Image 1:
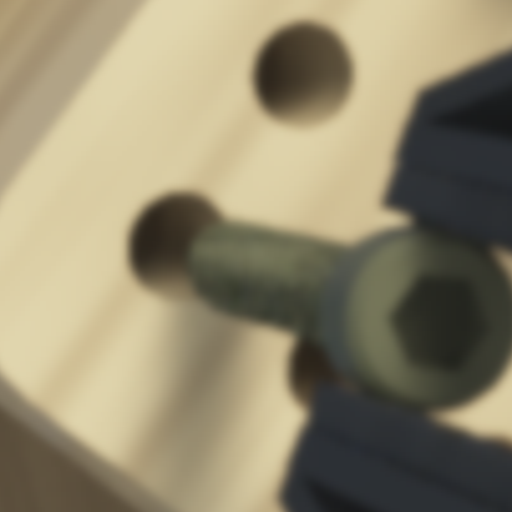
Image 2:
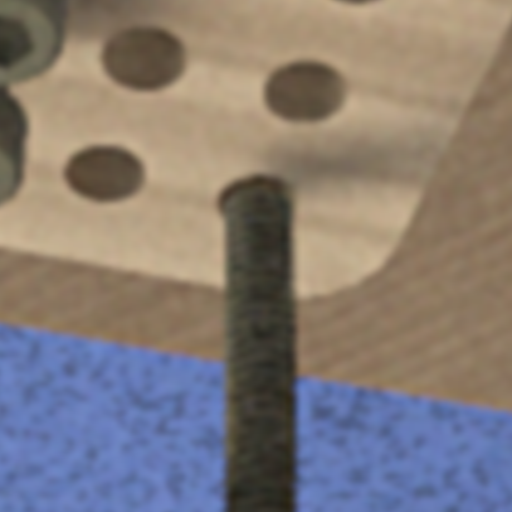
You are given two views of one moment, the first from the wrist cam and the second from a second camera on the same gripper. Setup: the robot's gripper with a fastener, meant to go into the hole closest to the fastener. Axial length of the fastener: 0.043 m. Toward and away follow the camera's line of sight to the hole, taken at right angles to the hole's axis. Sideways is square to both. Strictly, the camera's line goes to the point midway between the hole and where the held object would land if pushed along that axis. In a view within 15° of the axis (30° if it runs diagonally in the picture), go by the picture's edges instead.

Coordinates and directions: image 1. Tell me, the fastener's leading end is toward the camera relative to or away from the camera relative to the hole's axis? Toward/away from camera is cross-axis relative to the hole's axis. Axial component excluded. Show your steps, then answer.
Image 1: tip at [231, 265], hole at [179, 246]
Image 2: tip at [259, 205], hole at [257, 203]
Let g be the gap along the axis, d the offset away from image 1's camera, and s the offset downward in image 1
s ≈ 0.1 mm
In image 1 it looks 3.4 mm out along the axis: 0.35 g + 0.94 d = 3.4
In image 2 it looks 0.2 mm out along the axis: 0.71 g - 0.7 d = 0.2
Solving: g = 2.8 mm, d = 2.6 mm
So: Away
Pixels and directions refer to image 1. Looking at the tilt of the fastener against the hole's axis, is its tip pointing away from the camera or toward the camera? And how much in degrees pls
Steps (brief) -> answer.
If it were straight, the fastener would be seen about 21° from end-on
It's seen about 14° from end-on
Its tail end leans 21 - 14 = 7° toward the camera, so its tip points away from the camera
So: 7° away
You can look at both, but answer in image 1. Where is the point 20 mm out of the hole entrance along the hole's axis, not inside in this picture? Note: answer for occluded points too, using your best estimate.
[295, 286]
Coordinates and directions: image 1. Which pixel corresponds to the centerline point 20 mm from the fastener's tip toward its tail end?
[316, 289]
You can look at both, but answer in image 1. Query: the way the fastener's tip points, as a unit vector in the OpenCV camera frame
[-0.24, 0.06, 0.97]
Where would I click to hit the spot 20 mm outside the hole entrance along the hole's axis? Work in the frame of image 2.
[262, 383]
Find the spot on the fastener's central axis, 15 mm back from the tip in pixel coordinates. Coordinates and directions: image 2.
[260, 354]
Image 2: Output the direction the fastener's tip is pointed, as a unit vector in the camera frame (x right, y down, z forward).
[0.00, -0.81, 0.59]
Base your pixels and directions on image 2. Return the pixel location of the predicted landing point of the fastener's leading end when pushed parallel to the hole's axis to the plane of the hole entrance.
[258, 182]
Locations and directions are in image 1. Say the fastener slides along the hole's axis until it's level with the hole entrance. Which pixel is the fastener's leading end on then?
[216, 260]
